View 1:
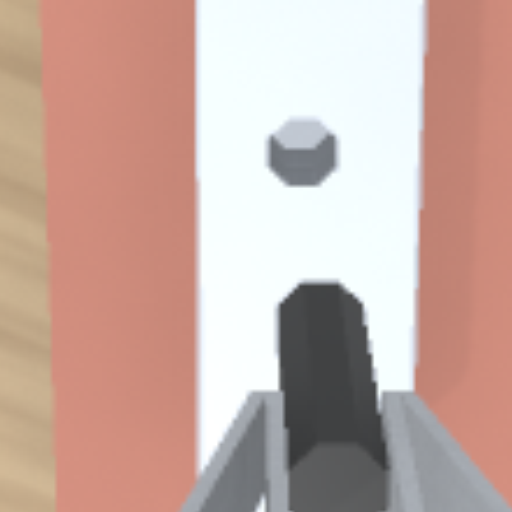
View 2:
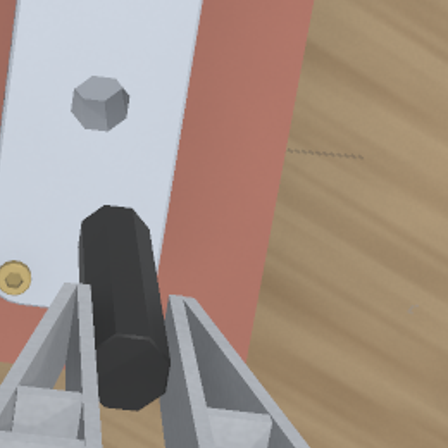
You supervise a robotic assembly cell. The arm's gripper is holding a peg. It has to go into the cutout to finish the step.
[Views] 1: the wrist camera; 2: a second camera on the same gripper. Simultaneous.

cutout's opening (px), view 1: (302, 153)
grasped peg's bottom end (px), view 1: (320, 320)
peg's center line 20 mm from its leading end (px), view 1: (328, 400)
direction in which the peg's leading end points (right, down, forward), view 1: [0.00, -0.30, 0.95]
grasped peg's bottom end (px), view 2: (113, 237)
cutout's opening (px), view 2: (100, 103)
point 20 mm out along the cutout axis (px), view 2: (104, 142)
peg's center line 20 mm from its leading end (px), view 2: (120, 302)
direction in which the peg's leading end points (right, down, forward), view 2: [0.00, -0.30, 0.95]
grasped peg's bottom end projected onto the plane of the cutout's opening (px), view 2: (100, 103)
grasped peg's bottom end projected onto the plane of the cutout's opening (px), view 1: (303, 153)
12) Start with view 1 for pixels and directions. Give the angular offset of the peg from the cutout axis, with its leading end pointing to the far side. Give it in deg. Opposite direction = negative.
0
